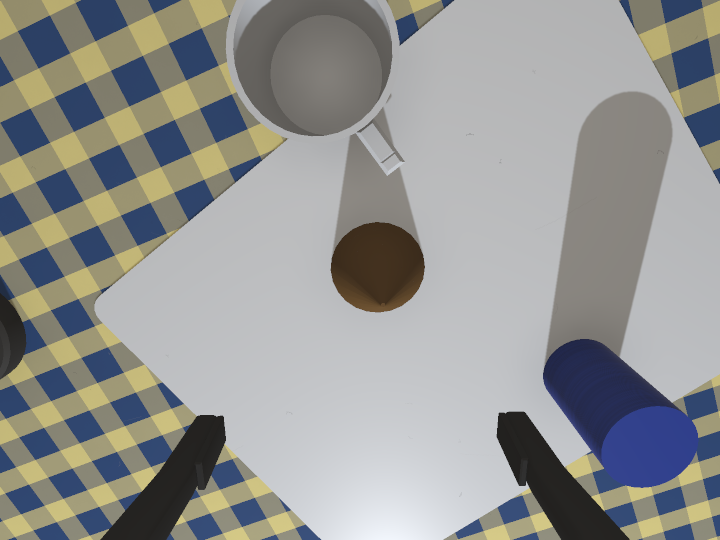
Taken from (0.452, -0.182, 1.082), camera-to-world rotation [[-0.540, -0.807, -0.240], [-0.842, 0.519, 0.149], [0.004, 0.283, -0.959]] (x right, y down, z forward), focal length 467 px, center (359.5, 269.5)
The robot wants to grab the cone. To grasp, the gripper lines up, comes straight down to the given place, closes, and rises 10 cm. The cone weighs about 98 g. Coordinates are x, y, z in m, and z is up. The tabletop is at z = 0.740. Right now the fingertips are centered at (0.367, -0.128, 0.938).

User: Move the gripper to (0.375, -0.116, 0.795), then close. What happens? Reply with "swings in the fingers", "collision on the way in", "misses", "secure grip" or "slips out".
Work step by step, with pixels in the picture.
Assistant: Open fingertips: (262, 294) and (411, 292)
Their height above the table: 0.055 m
Way in: clear.
The fingers overlap it by 0.023 m from their tips.
Width at the pads: 0.022 m
Once gripped, the pads press on it about 25° from head-on.
Weight: about 98 g
Center of mass: (378, 276), 0.000 m horizontally from the middle of where it's gripped
The pads can hold that.
Answer: secure grip

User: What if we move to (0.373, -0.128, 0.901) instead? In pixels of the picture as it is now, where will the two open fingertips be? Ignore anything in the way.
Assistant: (240, 364) and (465, 362)

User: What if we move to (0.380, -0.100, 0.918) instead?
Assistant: (163, 406) and (406, 403)

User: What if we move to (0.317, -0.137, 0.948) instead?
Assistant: (321, 532) and (591, 528)

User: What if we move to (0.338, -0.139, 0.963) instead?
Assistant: (286, 524) and (591, 521)

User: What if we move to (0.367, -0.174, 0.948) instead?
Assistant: (330, 379) and (631, 376)

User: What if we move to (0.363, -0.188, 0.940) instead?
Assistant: (371, 355) and (659, 352)

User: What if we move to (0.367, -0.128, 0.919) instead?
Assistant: (237, 398) and (482, 395)
